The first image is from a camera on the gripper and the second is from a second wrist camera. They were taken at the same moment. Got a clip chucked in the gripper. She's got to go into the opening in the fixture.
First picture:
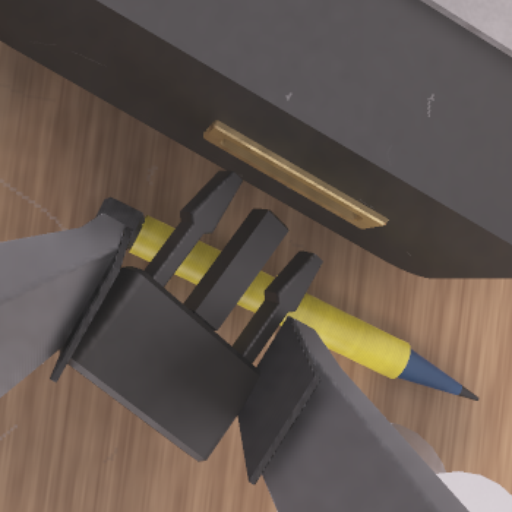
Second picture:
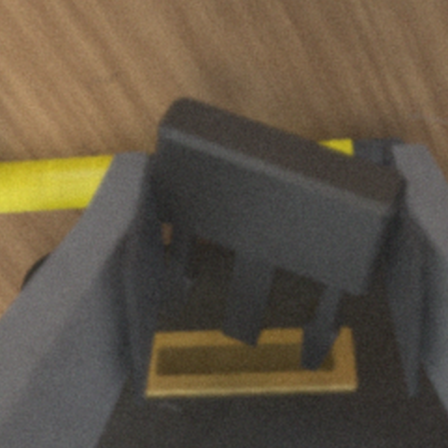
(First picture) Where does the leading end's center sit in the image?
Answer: (272, 217)
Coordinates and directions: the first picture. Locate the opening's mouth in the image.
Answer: (291, 181)
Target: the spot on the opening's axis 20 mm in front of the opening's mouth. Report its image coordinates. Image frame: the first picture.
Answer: (242, 274)
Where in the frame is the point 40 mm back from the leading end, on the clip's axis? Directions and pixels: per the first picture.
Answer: (144, 393)
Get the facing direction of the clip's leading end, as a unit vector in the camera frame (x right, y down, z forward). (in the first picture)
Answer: [0.58, -0.78, 0.22]
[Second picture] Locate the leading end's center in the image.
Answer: (244, 329)
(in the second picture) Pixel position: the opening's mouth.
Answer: (245, 358)
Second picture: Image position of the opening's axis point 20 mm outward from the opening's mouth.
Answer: (241, 280)
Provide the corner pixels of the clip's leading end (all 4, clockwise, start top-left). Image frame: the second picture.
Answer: (174, 287), (326, 345), (316, 373), (161, 313)
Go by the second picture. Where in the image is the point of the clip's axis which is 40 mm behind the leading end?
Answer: (278, 168)
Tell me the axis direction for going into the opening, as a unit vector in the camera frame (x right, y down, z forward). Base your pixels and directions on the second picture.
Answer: [0.01, 0.78, 0.63]
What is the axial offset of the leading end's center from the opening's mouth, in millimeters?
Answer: 8 mm
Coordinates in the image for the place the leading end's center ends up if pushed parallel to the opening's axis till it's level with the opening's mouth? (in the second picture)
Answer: (245, 358)
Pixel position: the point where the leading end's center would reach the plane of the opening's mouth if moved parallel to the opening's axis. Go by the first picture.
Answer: (291, 181)
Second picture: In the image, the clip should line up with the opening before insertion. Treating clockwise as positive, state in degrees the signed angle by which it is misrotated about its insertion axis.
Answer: +20.2°
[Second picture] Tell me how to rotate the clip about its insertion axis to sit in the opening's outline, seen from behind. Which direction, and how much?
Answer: Counterclockwise, 20.2 degrees
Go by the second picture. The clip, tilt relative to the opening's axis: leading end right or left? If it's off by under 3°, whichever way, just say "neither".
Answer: left
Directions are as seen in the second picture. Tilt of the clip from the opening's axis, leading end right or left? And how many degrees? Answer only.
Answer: left, 8.6°
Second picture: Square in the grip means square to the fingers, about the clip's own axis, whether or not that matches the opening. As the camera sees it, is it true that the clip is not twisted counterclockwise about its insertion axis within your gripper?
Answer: Yes
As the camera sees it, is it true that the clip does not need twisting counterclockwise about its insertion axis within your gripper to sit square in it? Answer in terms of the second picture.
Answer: No
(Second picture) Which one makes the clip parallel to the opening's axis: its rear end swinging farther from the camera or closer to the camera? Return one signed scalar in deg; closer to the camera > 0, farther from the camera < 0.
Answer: -5.9
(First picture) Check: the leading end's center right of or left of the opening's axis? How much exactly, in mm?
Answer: 0 mm
